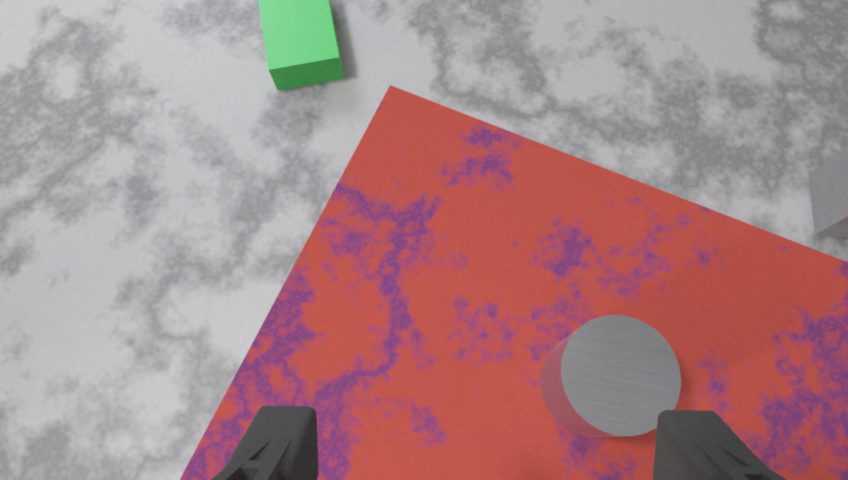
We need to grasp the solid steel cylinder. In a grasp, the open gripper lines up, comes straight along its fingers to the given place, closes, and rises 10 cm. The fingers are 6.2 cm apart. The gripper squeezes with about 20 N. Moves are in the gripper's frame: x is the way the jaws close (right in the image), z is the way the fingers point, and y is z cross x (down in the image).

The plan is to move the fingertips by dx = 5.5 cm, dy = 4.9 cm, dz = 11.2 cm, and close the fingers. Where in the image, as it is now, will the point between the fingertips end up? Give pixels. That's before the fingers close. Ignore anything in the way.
(602, 405)

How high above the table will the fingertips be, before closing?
3.2 cm

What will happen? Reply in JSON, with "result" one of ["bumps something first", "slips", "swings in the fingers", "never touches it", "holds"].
{"result": "holds"}
